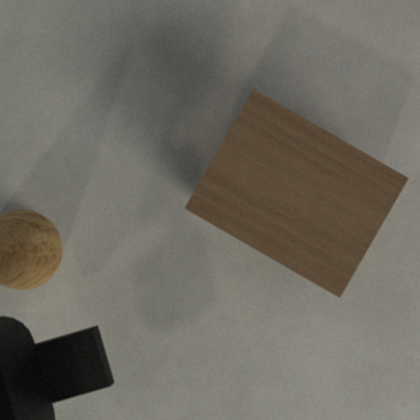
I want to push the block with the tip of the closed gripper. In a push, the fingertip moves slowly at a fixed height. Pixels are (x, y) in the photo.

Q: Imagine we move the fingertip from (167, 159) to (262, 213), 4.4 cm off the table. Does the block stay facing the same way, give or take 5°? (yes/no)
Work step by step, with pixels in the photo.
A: In the photo, it goes mostly right.
The center of mass is at (292, 195).
The push's line passes below the center of mass.
Pushing right, below the center of mass, turns it counterclockwise.
Answer: no
